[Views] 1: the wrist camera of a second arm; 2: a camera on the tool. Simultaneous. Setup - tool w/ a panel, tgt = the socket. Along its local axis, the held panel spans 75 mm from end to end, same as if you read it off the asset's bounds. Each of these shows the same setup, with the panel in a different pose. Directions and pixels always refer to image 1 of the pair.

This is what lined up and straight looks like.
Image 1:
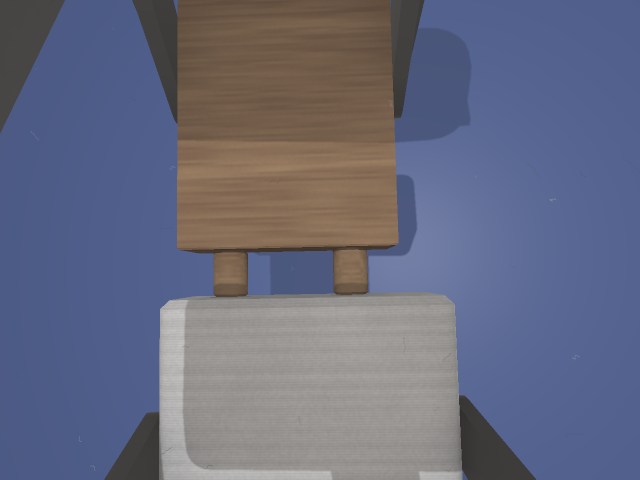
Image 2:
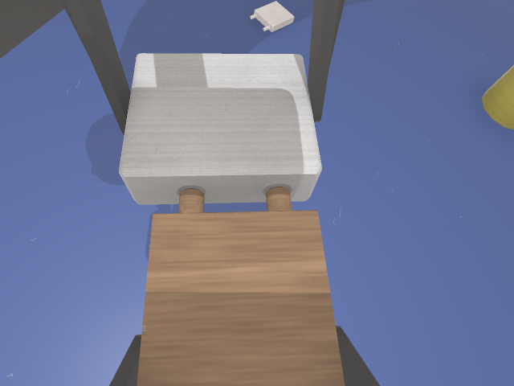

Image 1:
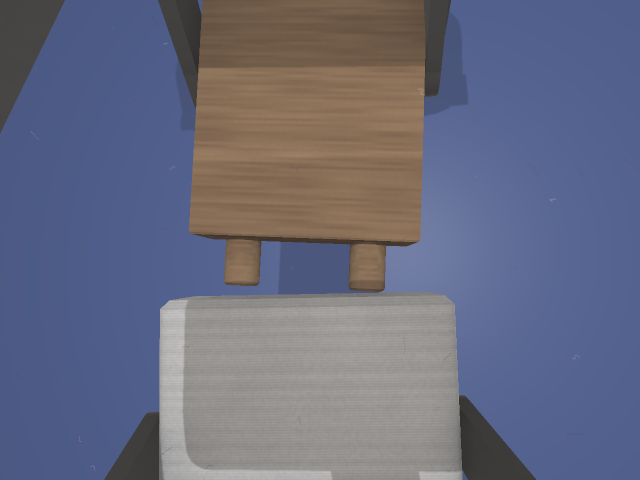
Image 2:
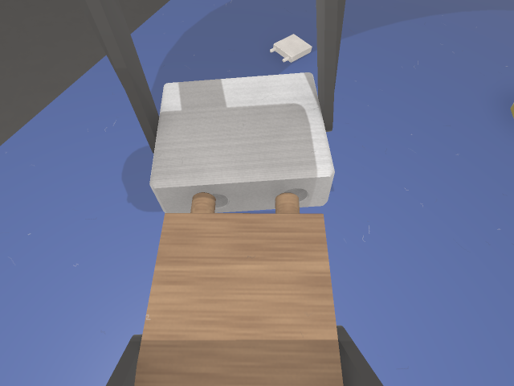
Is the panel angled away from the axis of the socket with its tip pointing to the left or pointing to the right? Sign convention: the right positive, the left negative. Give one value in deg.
-4

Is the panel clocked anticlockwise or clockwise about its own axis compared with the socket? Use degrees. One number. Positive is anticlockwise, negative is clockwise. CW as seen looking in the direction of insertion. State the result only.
-2

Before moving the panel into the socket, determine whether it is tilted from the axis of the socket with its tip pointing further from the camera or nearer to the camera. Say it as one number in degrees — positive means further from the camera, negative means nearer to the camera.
1

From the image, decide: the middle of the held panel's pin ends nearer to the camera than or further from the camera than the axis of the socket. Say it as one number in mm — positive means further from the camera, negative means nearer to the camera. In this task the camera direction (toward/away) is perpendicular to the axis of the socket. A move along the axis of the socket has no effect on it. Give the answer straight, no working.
-4

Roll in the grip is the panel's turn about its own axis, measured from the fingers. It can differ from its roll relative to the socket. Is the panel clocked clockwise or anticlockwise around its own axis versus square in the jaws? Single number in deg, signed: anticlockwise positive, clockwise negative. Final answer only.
4
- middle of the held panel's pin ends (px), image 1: (303, 287)
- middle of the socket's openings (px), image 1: (290, 295)
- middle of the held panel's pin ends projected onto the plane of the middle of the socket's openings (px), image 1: (303, 296)

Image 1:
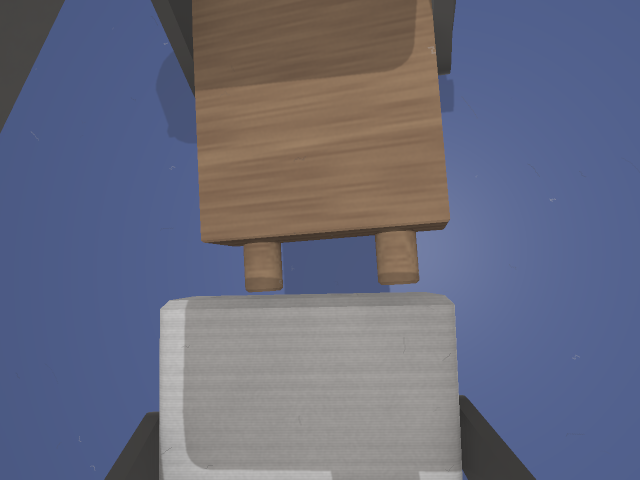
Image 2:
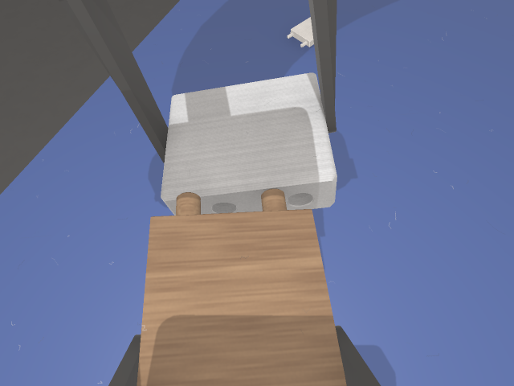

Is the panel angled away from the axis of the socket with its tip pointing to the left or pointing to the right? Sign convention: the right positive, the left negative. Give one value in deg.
2

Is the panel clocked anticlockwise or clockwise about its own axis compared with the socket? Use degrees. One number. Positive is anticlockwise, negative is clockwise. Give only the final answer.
-12

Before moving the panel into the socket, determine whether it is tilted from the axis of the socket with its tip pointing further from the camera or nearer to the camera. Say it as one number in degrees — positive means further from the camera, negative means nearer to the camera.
0

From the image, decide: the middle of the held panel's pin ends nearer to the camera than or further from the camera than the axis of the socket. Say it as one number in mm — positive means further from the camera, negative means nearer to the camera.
-13

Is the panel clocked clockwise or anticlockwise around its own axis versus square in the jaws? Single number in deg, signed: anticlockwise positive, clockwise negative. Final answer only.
0
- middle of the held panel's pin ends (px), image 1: (329, 287)
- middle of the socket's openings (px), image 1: (290, 295)
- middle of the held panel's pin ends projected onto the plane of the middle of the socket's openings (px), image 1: (329, 297)

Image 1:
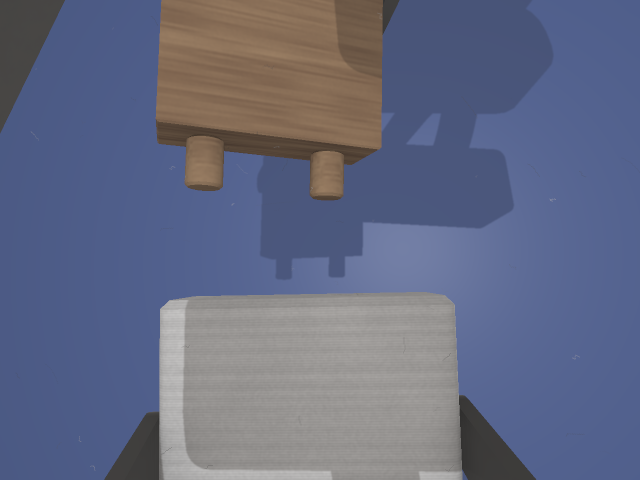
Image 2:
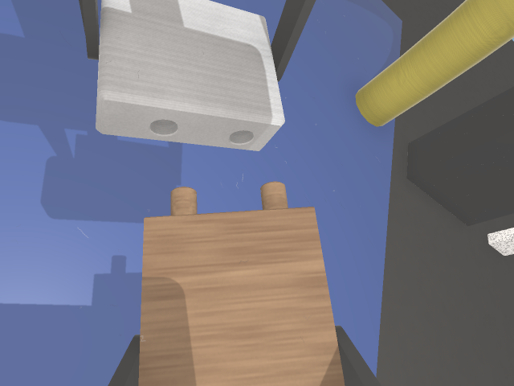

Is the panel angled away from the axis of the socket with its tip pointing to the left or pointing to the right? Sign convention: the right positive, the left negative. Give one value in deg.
-2

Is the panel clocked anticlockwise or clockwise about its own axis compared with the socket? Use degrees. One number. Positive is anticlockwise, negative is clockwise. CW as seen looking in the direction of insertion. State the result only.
21

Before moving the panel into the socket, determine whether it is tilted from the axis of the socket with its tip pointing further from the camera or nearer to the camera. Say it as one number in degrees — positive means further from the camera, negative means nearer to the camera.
0

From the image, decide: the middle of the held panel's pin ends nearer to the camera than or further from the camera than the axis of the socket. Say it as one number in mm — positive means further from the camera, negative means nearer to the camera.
-5

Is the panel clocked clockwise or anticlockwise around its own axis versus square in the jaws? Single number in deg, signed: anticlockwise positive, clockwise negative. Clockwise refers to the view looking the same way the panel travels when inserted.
0
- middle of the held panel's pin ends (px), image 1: (268, 193)
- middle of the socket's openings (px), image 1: (290, 295)
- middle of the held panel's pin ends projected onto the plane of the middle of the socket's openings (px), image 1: (269, 297)
